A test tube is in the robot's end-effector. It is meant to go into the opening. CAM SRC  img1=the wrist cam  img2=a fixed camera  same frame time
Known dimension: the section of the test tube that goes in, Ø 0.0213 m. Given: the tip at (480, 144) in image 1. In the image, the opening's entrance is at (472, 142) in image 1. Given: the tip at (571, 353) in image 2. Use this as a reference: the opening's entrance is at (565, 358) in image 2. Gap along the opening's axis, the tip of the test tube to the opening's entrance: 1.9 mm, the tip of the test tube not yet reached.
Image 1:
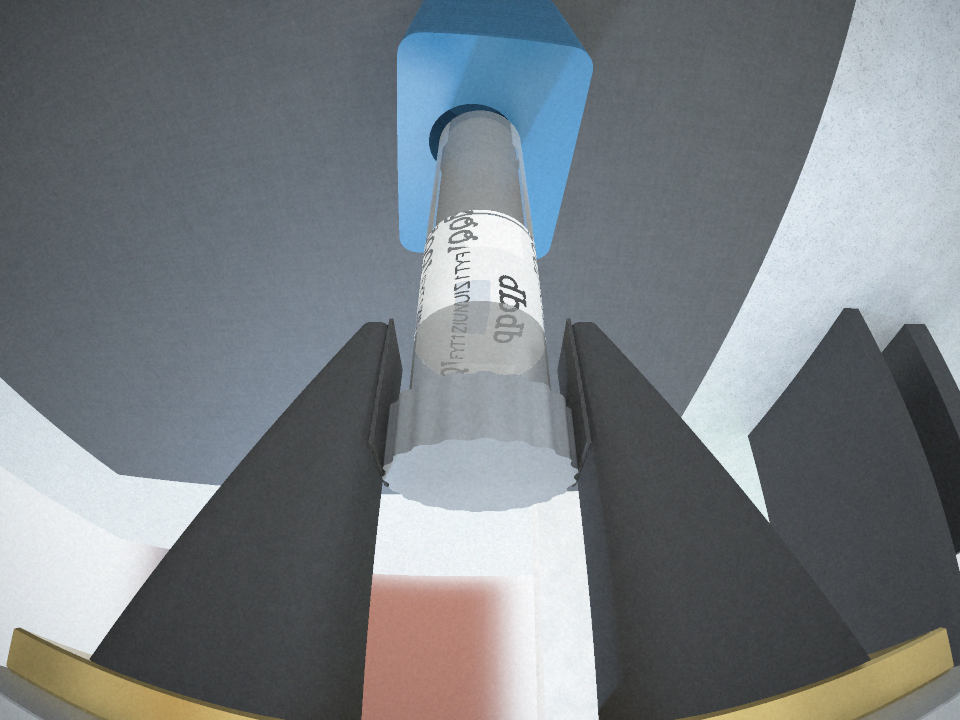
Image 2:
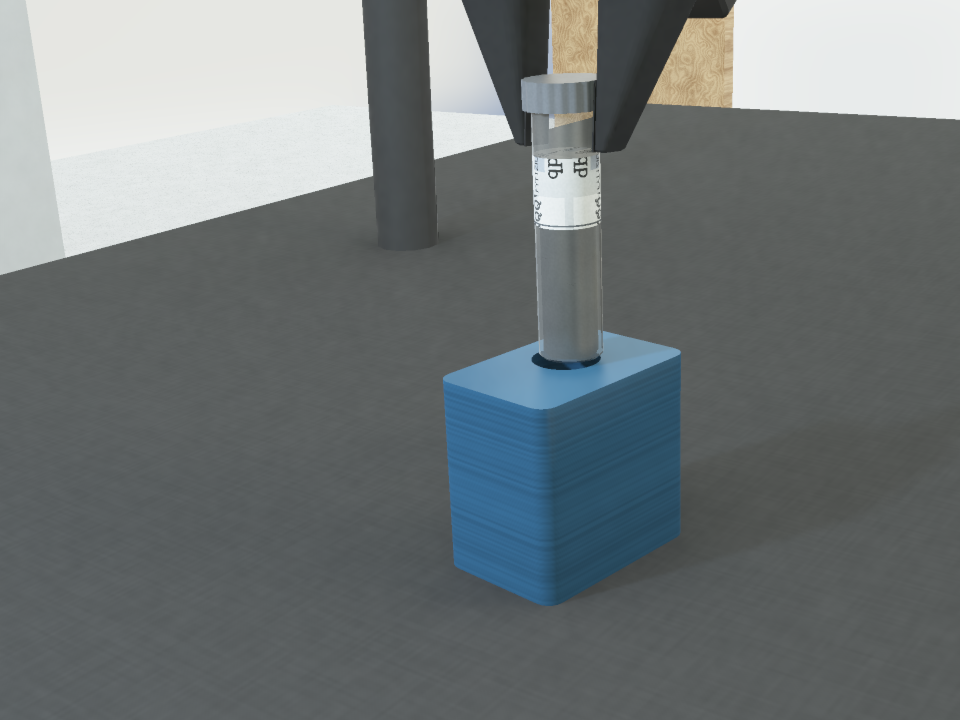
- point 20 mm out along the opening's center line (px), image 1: (471, 182)
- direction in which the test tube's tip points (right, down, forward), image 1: [0.00, -0.81, 0.59]
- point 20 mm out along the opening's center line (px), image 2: (564, 300)
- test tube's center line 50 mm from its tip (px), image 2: (567, 205)
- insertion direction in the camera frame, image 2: [0.05, 0.95, 0.32]
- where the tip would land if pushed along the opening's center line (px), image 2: (571, 359)
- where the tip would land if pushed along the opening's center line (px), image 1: (480, 141)
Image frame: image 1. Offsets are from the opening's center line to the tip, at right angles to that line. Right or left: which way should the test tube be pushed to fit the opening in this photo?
It should be pushed to the left.
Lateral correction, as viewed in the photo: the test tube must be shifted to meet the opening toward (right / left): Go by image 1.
Left
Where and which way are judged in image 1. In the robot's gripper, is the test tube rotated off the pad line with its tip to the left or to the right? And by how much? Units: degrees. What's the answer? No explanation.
0 degrees
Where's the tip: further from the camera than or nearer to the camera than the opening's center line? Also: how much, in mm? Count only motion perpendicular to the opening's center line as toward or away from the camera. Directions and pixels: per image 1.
0 mm
